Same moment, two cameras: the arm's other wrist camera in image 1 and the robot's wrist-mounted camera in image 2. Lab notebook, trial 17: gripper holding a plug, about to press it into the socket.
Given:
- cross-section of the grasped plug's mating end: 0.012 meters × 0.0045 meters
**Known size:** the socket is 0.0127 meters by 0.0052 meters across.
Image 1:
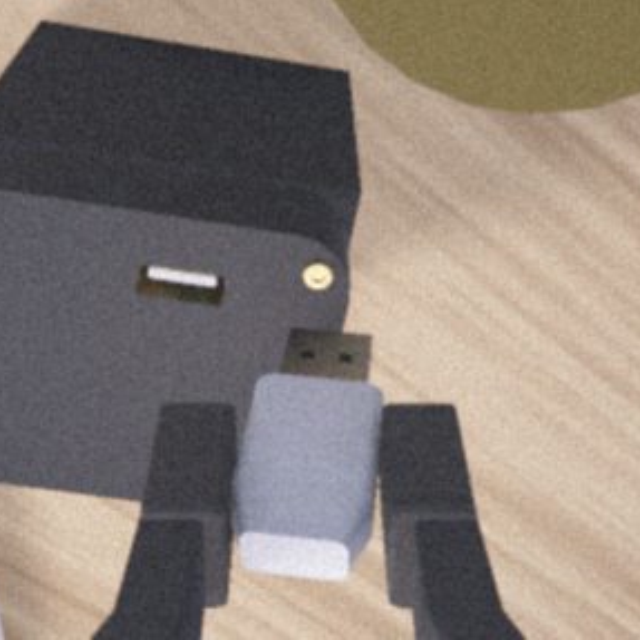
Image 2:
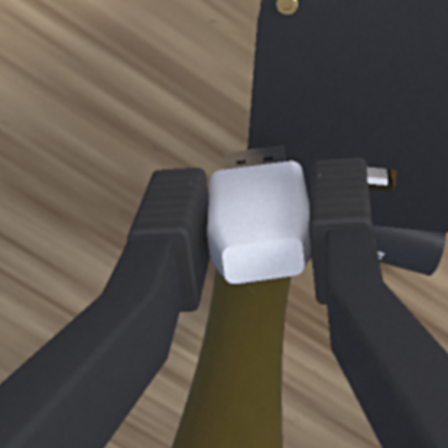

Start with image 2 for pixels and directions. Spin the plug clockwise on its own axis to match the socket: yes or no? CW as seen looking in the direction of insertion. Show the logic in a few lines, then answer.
Across its leading end, its midline runs from [224, 162] to [284, 154]
Matched to the socket, that would run from [224, 157] to [284, 159]
So it's rolled about 10° counterclockwise
Answer: yes

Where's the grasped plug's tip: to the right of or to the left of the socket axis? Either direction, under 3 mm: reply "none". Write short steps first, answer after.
Leading end at [254, 158], socket at [364, 178]
Gap along the axis ≈ 2.8 mm
Pushed straight in, it lands at [255, 151]
Its miss has a component of 110.0 px left
Scale that way ≈ 4.88 px/mm
Offset = 110.0 / 4.88 = 22.5 mm
Answer: left

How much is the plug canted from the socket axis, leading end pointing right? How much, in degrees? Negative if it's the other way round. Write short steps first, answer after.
Leading end at [254, 158]
30 mm back along its center line: [261, 238]
If it were straight, that would be at [237, 254]
The difference has a component of 23.4 px right
At about 6.1 px/mm, that's 23.4 / 6.1 = 3.8 mm
Its back end leans asin(3.8 / 30) = 7° that way, so its leading end points left
Answer: -7

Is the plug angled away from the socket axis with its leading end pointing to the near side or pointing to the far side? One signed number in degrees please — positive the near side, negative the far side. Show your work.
Leading end at [254, 158]
30 mm back along its center line: [261, 238]
If it were straight, that would be at [237, 254]
The difference has a component of 15.6 px to the near side
At about 5.18 px/mm, that's 15.6 / 5.18 = 3.0 mm
Its back end leans asin(3.0 / 30) = 6° that way, so its leading end points to the far side
Answer: -6

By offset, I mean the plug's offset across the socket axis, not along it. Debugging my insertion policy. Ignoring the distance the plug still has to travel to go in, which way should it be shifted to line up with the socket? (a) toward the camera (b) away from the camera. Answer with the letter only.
b

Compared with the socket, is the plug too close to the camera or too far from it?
Too close
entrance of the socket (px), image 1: [180, 285]
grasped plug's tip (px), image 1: [331, 341]
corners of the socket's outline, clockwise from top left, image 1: [138, 263], [227, 277], [221, 307], [134, 294]
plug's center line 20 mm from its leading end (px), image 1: [313, 446]
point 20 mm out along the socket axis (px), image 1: [163, 374]
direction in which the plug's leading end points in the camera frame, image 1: [0.14, -0.47, 0.87]
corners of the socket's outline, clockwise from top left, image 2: [335, 164], [397, 170], [394, 192], [332, 186]
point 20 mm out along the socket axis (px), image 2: [369, 238]
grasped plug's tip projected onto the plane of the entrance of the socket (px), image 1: [331, 330]
